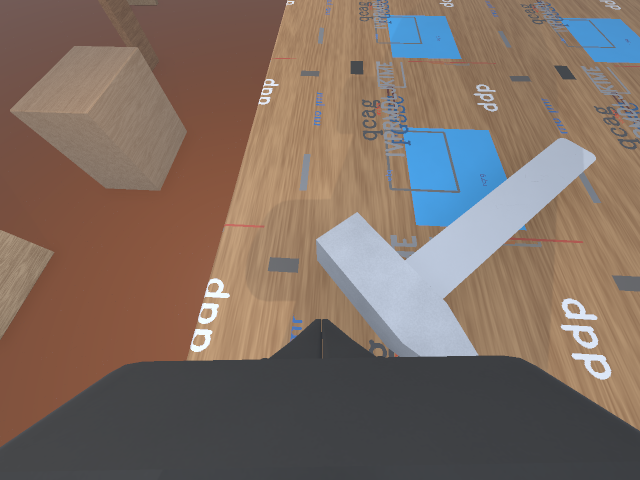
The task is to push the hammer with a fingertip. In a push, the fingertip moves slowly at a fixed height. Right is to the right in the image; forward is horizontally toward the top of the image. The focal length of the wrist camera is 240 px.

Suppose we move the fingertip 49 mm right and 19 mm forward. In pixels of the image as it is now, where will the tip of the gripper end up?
(400, 290)

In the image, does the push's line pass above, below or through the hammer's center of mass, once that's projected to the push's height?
Through it

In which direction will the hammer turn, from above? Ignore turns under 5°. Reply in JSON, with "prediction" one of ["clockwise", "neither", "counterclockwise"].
{"prediction": "neither"}

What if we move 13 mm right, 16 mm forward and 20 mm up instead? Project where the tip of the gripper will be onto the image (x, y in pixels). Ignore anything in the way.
(344, 285)
